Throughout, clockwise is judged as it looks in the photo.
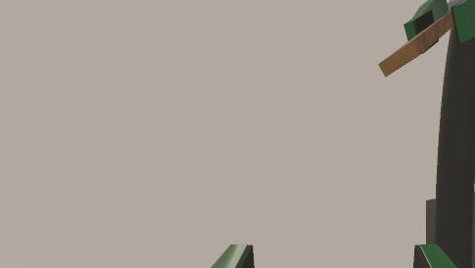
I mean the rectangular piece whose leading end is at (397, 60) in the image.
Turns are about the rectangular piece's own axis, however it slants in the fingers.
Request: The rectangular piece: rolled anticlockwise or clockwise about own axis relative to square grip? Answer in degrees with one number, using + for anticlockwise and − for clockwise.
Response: 15
